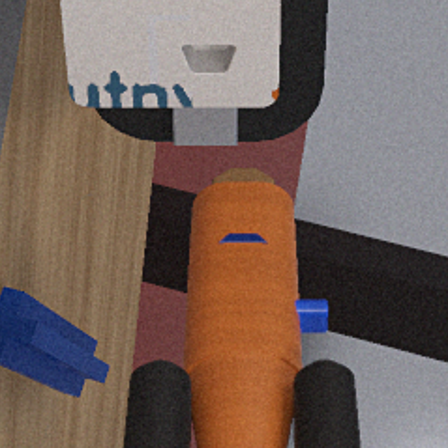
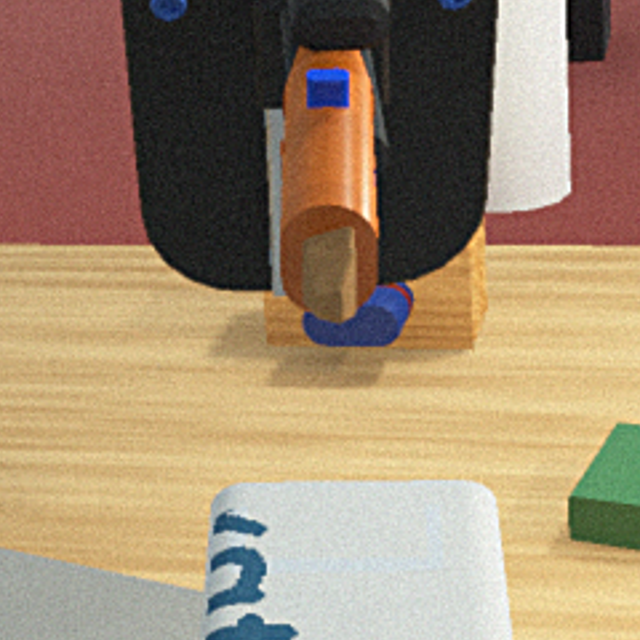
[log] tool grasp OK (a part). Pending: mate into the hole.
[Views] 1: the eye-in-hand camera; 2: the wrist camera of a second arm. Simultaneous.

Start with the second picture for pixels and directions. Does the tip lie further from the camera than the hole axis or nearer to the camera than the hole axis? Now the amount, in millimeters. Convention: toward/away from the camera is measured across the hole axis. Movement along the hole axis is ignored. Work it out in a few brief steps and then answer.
The second picture: tip at (329, 307), hole at (331, 580)
The first picture: tip at (243, 175), hole at (208, 59)
Let g be the gap along the axis, d the offset away from the second picture's camera, and s the offset to the right in the second picture
s ≈ -0.2 mm
In the second picture it looks 23.8 mm out along the axis: 0.74 g - 0.68 d = 23.8
In the first picture it looks 5.3 mm across the axis (right is positive): -1.0 d - 0.06 s = 5.3
Solving: g = 27.3 mm, d = -5.3 mm
=> Nearer, 5.3 mm
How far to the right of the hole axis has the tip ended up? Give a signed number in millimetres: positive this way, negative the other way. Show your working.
Tip at (329, 307), hole at (331, 580)
Gap along the axis ≈ 27.5 mm
Pushed straight in, it lands at (329, 532)
Its miss has a component of 2.3 px to the left
Scale that way ≈ 13.18 px/mm
Offset = 2.3 / 13.18 = 0.2 mm
=> -0.2
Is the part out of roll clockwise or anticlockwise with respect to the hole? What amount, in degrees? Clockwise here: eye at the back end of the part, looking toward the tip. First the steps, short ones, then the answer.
Across its tip, its midline runs from (315, 307) to (342, 307)
Matched to the hole, that would run from (315, 307) to (342, 307)
So it's rolled about 0°
=> 0 degrees
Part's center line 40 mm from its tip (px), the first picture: (242, 424)
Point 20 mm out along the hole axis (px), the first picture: (204, 139)
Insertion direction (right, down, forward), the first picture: [-0.02, -0.55, 0.84]
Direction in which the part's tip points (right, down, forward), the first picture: [-0.02, -0.55, 0.84]
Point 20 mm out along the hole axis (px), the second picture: (331, 407)
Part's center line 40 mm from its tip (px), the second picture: (328, 81)
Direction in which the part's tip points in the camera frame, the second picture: [0.02, 0.58, -0.81]
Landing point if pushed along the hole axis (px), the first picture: (243, 60)
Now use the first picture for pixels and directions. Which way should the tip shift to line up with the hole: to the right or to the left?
Left
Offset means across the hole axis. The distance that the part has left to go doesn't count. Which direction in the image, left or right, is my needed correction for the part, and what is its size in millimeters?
Left, 5.3 mm
